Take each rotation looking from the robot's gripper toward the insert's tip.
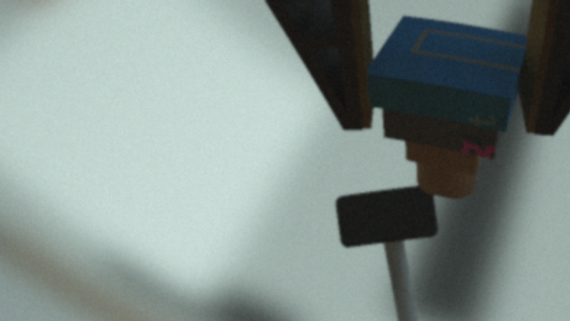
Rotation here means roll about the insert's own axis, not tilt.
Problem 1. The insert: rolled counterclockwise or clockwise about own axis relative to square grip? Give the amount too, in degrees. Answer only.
Clockwise, 15 degrees
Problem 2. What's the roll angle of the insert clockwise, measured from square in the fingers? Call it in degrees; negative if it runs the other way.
15
